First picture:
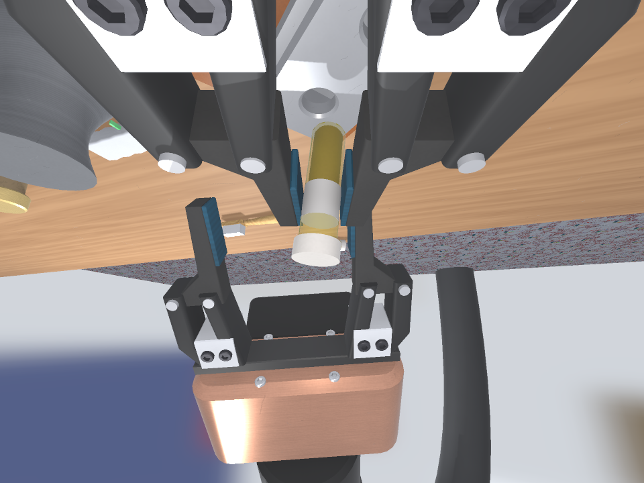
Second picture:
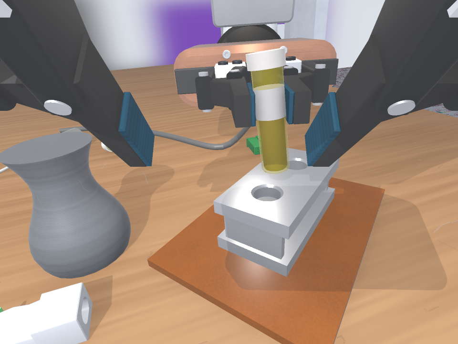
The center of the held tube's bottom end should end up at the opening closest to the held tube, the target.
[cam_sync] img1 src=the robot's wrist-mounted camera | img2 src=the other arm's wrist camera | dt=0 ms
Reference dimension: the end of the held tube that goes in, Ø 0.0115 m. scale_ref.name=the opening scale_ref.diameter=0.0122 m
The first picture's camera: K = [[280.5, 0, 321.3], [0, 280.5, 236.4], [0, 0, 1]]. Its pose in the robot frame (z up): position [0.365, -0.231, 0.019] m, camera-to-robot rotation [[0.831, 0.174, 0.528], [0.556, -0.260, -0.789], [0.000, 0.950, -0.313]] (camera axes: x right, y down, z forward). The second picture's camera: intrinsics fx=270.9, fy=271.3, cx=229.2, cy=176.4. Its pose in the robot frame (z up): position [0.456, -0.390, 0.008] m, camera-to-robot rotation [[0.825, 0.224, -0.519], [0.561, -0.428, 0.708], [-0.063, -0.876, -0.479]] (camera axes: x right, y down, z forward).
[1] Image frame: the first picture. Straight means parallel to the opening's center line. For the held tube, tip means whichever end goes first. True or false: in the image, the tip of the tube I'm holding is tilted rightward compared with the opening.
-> True

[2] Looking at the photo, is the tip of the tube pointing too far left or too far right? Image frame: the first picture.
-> It's pointing too far right.

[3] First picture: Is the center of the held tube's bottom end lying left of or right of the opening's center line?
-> Right

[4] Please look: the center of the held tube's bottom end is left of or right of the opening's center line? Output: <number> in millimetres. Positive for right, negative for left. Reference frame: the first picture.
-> 3.6

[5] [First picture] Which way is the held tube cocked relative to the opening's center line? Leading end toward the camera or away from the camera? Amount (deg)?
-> Away, 3.0°

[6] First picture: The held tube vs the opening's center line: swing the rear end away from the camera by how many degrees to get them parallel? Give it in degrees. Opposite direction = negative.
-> 3.0

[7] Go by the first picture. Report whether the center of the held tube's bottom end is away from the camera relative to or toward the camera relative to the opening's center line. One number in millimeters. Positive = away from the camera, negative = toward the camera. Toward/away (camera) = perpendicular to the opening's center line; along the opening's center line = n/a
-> 0.4
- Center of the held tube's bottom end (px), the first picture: (329, 132)
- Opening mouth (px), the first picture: (318, 104)
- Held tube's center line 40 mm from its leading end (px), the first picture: (317, 241)
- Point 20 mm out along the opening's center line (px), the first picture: (318, 152)
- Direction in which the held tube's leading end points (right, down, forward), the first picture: [0.09, -0.93, 0.36]
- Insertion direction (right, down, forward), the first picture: [0.00, -0.95, 0.31]
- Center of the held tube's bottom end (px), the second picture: (275, 168)
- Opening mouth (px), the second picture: (267, 192)
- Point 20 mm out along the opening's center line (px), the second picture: (267, 150)
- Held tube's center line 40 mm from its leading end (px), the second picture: (266, 67)
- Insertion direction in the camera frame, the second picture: [0.06, 0.88, 0.48]
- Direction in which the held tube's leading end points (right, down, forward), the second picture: [0.16, 0.89, 0.43]
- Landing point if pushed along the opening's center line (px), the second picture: (275, 192)
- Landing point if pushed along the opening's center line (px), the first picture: (328, 104)

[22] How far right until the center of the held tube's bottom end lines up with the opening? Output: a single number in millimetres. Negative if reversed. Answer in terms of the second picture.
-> -3.6

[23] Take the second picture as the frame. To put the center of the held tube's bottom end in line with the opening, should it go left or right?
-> Left
